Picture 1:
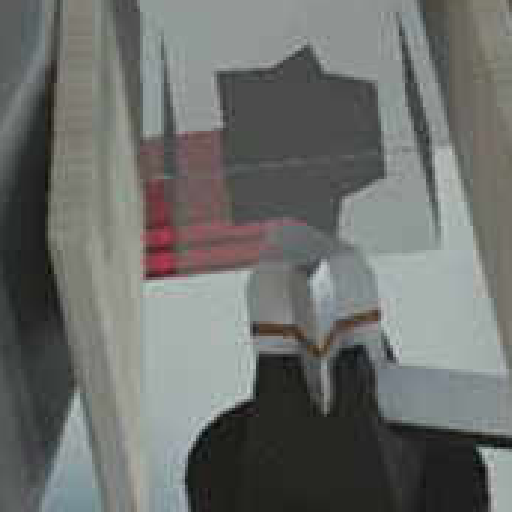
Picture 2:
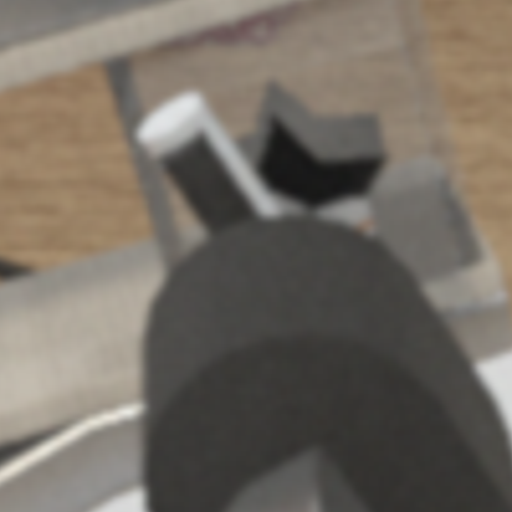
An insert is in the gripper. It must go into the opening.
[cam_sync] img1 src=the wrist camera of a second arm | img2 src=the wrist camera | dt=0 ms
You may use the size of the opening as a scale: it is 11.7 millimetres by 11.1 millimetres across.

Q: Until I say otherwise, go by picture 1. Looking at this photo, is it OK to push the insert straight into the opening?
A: No. Roll the insert 18° clockwise, as seen from its back end. Then slide it straight in.
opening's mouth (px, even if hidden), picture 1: [299, 184]
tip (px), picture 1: [305, 244]
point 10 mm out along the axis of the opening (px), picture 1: [314, 301]
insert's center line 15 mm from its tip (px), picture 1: [326, 411]
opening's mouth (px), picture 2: [299, 210]
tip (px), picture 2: [310, 246]
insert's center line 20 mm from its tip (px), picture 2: [328, 398]
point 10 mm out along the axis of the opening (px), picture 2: [306, 279]
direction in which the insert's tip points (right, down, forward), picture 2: [-0.02, -0.43, 0.90]
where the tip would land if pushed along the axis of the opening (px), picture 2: [306, 210]
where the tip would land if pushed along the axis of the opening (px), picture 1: [297, 181]
